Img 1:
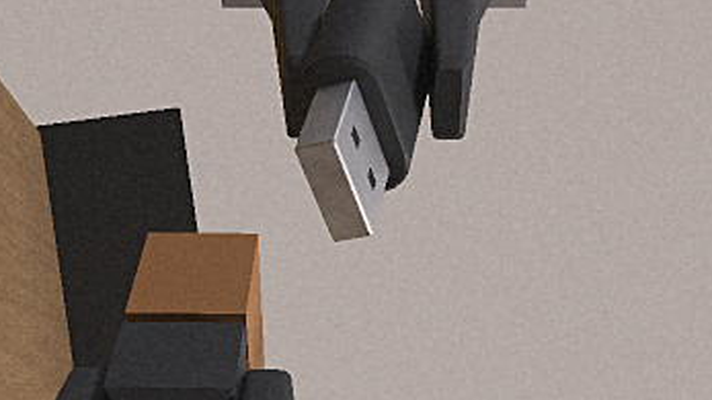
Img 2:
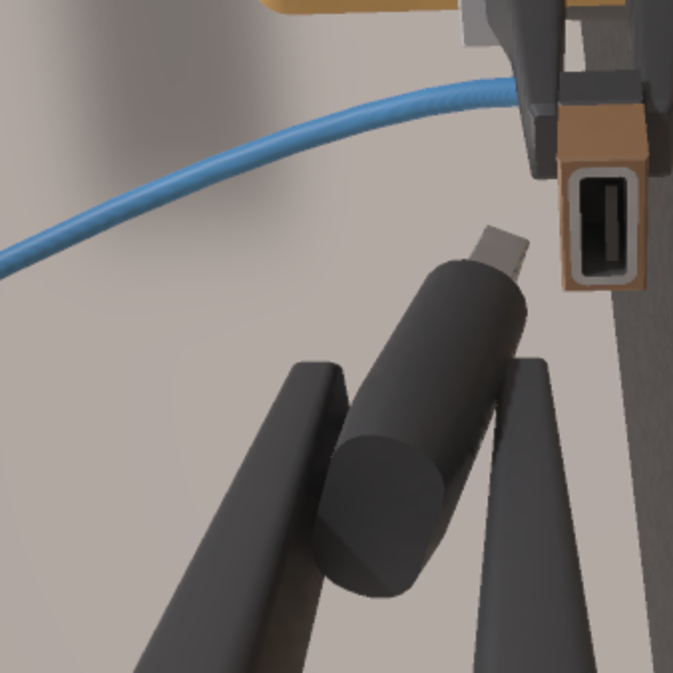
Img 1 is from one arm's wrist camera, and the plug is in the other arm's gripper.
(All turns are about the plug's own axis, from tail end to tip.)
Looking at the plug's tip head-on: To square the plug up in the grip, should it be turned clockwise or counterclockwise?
Clockwise
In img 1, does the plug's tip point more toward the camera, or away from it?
Toward
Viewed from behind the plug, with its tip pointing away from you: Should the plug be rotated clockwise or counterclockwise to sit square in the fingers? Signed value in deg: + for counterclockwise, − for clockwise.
+20
